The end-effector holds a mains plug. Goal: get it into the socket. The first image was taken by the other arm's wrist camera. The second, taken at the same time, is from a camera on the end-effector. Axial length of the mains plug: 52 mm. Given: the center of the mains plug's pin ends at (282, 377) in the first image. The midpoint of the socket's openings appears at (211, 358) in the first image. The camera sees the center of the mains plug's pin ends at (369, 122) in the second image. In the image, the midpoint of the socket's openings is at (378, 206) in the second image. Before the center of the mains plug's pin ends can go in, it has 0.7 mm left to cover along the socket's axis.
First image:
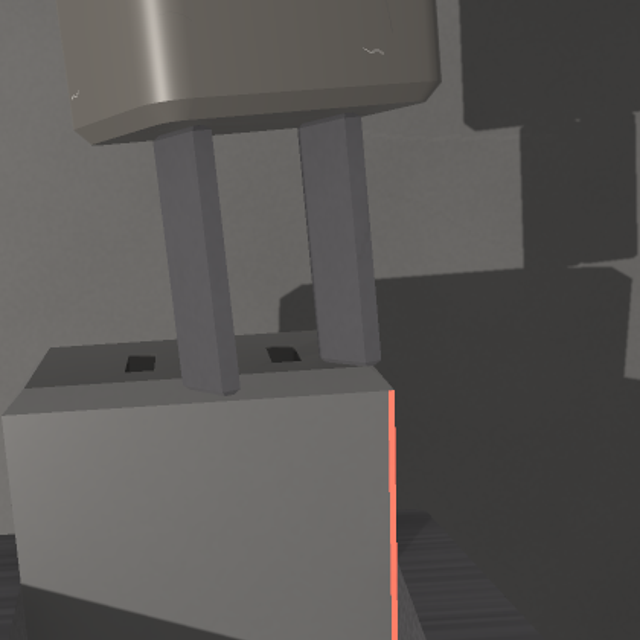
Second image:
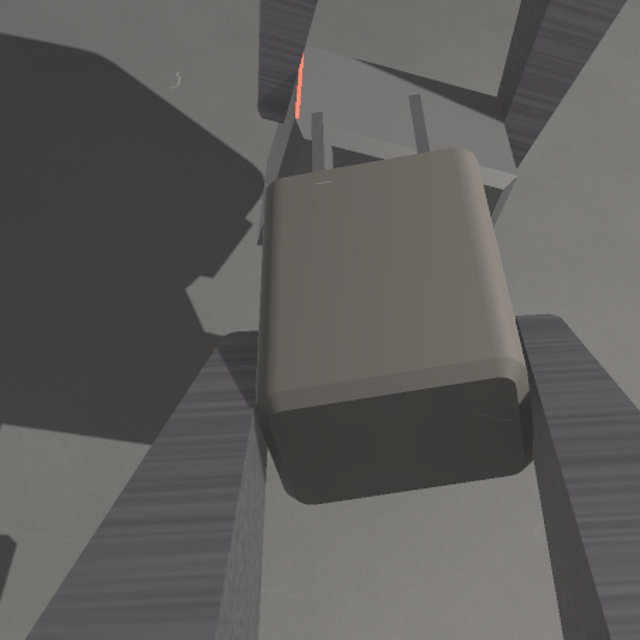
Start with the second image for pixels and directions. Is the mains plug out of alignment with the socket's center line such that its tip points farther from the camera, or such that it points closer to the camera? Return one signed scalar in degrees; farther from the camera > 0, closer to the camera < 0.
-5
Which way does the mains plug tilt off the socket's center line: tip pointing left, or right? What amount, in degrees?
2° left
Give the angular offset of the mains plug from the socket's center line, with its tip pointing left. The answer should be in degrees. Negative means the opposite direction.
2
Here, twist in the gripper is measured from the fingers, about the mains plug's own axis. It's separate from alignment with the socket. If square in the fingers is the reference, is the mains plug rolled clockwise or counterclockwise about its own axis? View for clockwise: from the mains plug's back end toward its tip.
Counterclockwise
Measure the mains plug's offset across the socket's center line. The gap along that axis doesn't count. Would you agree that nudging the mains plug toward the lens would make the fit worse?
Yes
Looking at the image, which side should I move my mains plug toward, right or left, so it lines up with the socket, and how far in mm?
Right, 0.6 mm
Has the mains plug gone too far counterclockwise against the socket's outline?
Yes
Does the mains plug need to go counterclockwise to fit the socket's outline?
No
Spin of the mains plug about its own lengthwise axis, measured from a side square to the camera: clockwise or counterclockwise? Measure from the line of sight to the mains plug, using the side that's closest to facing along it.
Counterclockwise
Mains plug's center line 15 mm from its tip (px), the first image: (262, 179)
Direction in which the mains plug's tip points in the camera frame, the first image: [0.12, 0.97, 0.20]
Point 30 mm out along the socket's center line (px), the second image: (385, 352)
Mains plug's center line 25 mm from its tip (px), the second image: (381, 246)
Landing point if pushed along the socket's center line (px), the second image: (369, 119)
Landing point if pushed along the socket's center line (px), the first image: (283, 385)
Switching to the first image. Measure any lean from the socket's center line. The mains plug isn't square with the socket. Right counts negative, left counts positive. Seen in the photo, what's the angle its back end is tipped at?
3°
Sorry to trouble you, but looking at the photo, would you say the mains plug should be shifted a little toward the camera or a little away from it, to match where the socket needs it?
away
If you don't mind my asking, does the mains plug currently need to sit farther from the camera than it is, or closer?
farther
